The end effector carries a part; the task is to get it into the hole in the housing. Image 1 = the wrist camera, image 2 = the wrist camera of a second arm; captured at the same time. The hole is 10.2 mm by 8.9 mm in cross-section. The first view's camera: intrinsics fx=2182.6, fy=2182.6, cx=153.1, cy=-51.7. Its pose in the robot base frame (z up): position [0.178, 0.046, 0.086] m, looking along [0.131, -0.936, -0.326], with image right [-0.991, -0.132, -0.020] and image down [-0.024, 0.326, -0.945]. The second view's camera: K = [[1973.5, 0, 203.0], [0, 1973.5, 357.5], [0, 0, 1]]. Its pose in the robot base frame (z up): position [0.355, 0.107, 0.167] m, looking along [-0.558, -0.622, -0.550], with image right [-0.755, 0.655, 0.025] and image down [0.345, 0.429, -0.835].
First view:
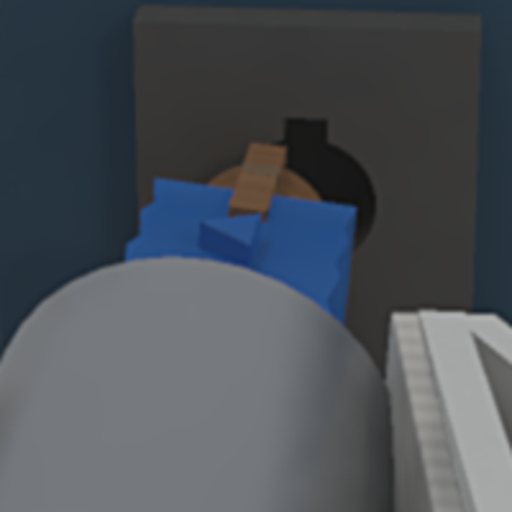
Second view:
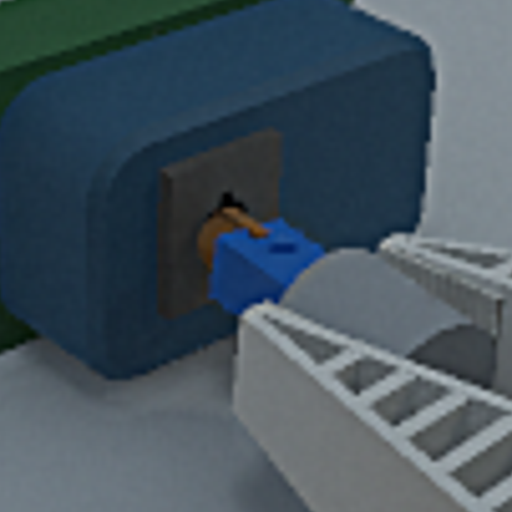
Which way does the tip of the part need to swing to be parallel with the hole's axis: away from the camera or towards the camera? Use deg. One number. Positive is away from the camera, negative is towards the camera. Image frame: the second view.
-1
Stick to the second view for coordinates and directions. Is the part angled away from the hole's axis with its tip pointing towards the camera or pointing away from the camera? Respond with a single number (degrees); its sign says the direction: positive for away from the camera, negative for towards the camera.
1
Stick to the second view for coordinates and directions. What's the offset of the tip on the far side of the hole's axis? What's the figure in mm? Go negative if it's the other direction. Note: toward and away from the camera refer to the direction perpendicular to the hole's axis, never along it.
-1.6
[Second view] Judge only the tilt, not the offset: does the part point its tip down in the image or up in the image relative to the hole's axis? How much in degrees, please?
4° up
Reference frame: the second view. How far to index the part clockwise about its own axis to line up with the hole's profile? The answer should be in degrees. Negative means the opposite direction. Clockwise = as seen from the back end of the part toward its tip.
-5
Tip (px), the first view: x=266, y=209
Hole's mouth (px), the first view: x=304, y=203
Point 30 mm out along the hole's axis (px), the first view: x=264, y=468
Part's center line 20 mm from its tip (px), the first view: x=211, y=384
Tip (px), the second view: x=215, y=235
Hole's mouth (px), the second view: x=225, y=227
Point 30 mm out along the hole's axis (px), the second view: x=372, y=313
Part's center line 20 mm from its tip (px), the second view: x=303, y=299
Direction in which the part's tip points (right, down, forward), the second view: [-0.60, -0.48, 0.63]
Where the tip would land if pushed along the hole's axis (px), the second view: x=213, y=234
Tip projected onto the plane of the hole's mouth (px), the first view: x=267, y=206
